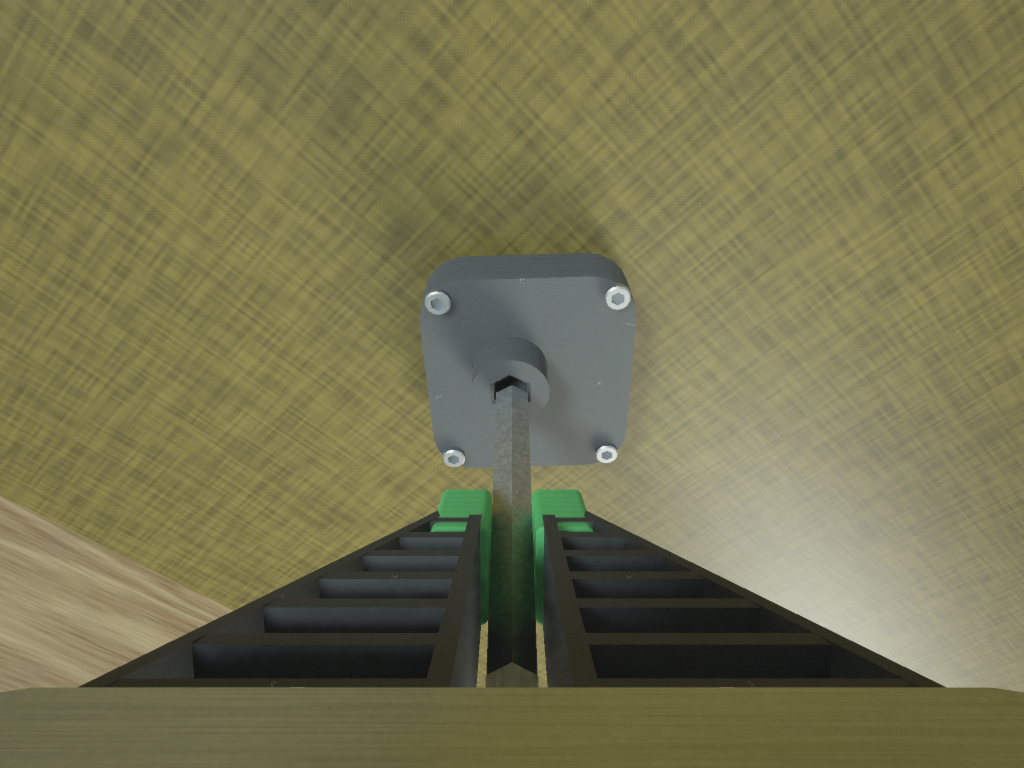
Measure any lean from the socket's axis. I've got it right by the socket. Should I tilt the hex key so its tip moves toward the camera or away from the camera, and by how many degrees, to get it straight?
Tip toward the camera, 1.8°

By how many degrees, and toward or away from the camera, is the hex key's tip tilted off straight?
1.8 degrees, away from the camera.

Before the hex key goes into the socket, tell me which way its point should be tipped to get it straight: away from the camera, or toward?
Toward

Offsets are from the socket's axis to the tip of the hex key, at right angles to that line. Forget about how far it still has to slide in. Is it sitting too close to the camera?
No

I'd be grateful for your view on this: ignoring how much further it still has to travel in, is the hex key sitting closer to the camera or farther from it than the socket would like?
farther
